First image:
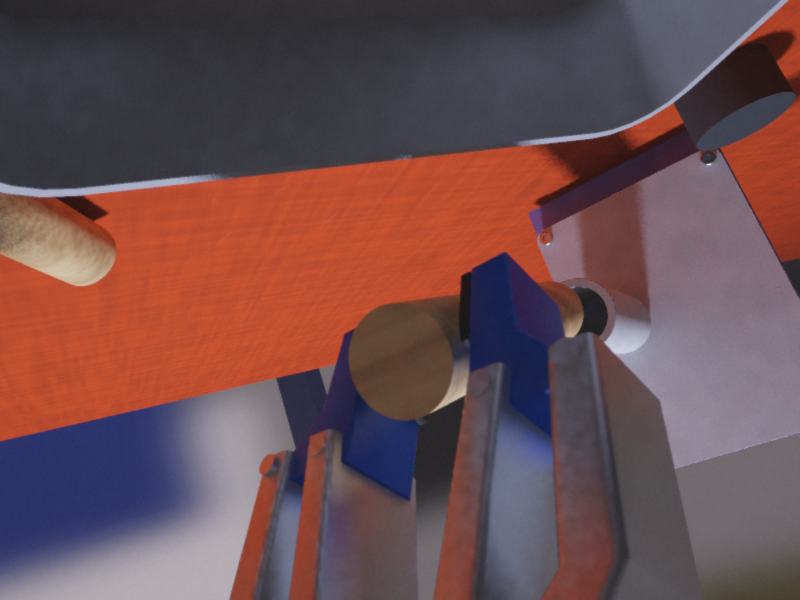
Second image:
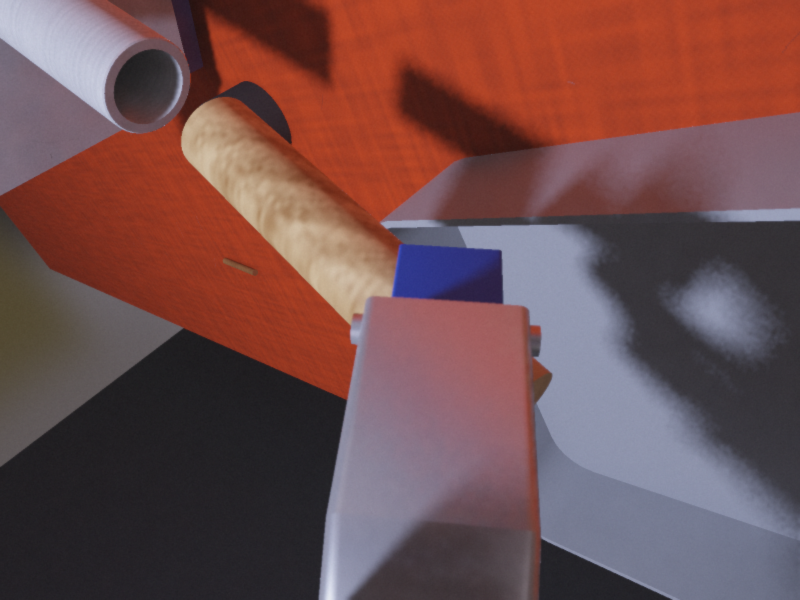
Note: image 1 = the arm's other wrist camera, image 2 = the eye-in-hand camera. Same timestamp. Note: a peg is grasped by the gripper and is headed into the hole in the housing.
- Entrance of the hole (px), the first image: x=577, y=315
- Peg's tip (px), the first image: x=550, y=313
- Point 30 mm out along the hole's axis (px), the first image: x=553, y=311
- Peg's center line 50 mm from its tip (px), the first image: x=501, y=328
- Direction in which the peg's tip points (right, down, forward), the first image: [0.47, -0.06, 0.88]
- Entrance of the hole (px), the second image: x=149, y=87
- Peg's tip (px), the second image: x=218, y=134
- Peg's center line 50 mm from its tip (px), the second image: x=333, y=242
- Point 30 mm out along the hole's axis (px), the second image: x=218, y=136
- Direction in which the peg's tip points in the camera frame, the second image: [-0.66, -0.62, 0.42]
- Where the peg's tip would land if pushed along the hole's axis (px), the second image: x=147, y=85
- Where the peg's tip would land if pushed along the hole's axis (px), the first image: x=574, y=317

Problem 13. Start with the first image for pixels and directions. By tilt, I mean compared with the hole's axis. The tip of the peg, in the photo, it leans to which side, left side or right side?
left

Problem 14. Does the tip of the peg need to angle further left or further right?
Further right

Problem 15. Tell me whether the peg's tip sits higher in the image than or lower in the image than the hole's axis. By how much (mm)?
Lower, 0.7 mm

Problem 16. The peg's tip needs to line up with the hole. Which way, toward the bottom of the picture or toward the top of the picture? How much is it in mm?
Up, 0.7 mm

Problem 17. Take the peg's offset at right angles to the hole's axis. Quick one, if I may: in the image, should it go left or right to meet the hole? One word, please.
right

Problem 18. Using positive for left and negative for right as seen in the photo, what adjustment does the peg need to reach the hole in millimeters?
-0.9 mm

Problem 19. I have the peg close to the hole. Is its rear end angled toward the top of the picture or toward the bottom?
Bottom

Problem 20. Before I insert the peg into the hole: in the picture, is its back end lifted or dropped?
Dropped
